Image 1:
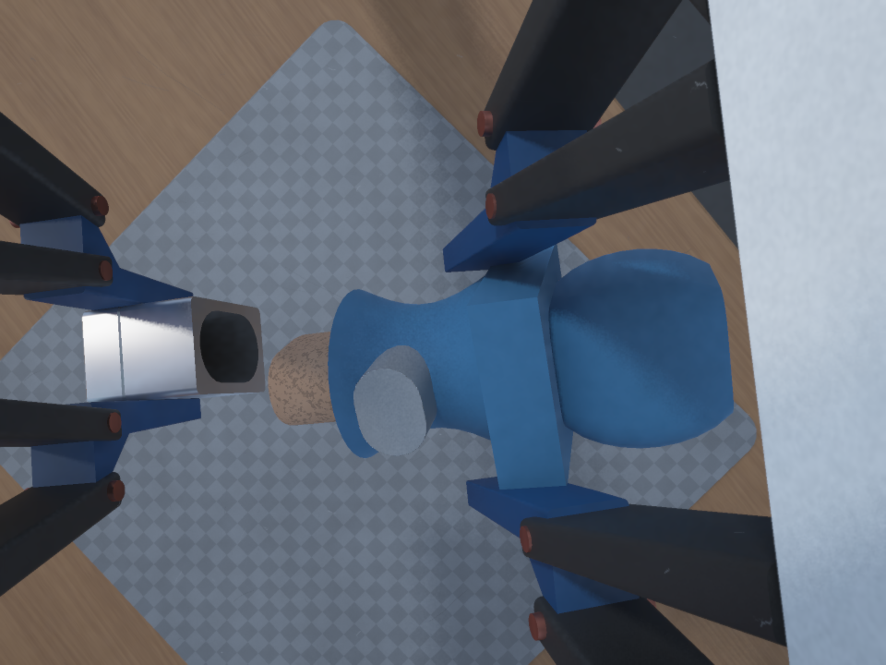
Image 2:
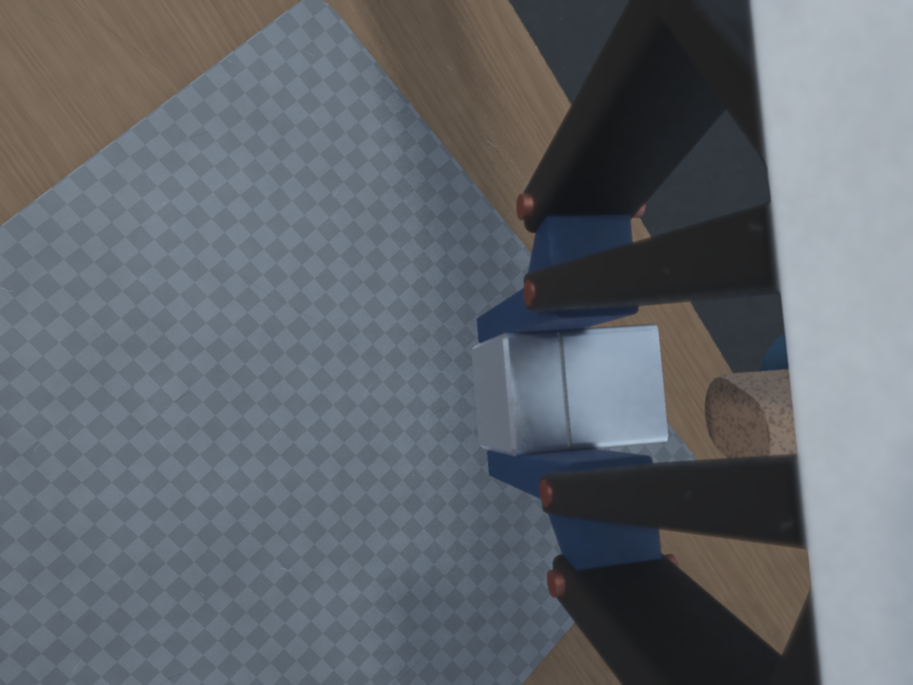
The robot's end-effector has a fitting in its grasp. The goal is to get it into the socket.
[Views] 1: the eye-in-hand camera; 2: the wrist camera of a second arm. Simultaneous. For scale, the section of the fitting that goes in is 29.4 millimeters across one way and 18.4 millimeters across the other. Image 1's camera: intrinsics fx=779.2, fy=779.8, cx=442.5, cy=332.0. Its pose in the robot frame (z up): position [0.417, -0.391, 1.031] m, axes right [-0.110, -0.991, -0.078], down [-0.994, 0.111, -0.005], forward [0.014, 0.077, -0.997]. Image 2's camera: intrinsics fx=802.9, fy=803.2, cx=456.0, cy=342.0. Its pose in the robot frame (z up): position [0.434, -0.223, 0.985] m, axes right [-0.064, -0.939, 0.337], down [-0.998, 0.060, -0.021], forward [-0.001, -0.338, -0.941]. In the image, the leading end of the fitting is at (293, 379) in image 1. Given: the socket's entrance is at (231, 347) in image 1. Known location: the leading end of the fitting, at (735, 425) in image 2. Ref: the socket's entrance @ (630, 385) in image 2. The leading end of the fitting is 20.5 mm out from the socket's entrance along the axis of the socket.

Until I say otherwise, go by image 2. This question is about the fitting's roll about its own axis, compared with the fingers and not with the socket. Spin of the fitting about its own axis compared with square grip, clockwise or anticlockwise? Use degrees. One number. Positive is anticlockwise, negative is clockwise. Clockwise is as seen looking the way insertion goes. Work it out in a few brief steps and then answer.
Across its tip, its midline runs from (731, 461) to (739, 387)
Square in the fingers, that would run from (738, 465) to (731, 385)
So it's rolled about 20° anticlockwise
Final answer: 20

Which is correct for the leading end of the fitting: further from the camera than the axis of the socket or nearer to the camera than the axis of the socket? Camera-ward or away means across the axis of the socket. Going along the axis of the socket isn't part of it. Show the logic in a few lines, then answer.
Image 2: tip at (735, 425), socket at (630, 385)
Image 1: tip at (293, 379), socket at (231, 347)
Let g be the gap along the axis, d the offset away from image 2's camera, and s the offset downward in image 2
s ≈ 10.6 mm
In image 2 it looks 21.6 mm out along the axis: 0.93 g - 0.37 d + 0.01 s = 21.6
In image 1 it looks 14.0 mm out along the axis: 0.87 g + 0.49 d - 0.06 s = 14.0
Solving: g = 20.5 mm, d = -6.5 mm
Final answer: nearer

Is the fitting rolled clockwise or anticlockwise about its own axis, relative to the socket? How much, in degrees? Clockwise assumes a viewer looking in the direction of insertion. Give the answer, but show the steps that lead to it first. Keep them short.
Across its tip, its midline runs from (731, 461) to (739, 387)
Matched to the socket, that would run from (739, 465) to (731, 385)
So it's rolled about 22° anticlockwise
Final answer: 22° anticlockwise
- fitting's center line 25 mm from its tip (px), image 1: (388, 369)
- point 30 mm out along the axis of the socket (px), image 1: (336, 335)
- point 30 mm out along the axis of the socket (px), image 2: (753, 375)
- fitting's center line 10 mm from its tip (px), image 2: (777, 421)
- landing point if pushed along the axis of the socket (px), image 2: (646, 432)
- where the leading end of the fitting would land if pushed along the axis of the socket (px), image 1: (220, 387)

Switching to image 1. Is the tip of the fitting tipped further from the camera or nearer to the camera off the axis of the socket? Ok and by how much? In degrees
0°
